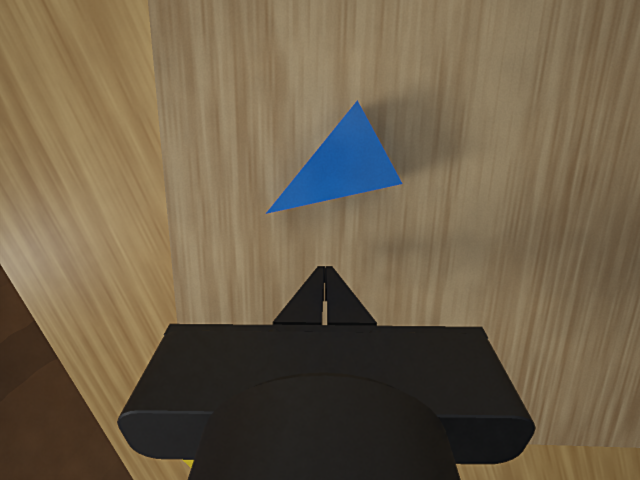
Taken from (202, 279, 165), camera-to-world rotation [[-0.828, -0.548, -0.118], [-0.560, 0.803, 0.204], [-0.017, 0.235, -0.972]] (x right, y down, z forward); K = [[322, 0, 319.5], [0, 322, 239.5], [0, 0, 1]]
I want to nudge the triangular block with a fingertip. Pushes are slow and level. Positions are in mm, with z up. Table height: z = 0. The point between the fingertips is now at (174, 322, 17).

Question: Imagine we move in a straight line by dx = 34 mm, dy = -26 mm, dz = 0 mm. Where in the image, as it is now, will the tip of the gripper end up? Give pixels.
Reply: (295, 187)

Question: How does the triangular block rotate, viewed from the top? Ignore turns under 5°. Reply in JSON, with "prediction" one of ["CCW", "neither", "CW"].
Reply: {"prediction": "CW"}

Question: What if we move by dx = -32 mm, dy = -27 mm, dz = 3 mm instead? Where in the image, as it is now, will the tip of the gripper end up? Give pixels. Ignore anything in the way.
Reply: (412, 265)

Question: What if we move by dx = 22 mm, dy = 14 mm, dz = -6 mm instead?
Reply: (272, 265)

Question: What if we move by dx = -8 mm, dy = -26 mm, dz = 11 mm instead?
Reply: (373, 244)

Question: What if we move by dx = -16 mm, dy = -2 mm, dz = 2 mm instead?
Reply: (355, 287)
